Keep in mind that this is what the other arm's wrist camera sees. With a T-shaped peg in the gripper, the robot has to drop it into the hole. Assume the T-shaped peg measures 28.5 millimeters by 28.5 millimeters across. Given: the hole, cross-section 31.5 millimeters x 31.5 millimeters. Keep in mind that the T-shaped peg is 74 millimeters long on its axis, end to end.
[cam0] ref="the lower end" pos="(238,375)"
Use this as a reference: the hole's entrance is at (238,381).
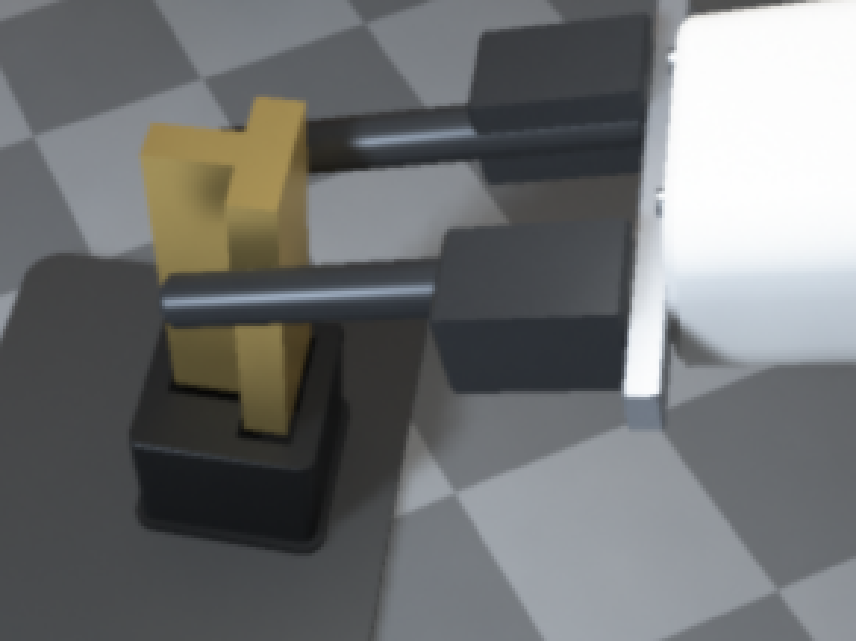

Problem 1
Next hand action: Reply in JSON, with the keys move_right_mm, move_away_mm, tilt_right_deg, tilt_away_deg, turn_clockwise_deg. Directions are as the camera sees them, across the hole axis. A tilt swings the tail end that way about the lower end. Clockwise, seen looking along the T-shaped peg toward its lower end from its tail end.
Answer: {"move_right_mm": -0.2, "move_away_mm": -0.3, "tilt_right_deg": 0, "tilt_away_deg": 0, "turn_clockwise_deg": 0}
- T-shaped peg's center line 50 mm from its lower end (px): (225,231)
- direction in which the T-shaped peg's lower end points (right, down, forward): [0.08, 0.53, 0.84]
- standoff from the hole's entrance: 1.6 mm
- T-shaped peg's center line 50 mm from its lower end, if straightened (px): (225,229)
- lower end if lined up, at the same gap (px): (237,377)
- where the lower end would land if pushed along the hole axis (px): (238,380)
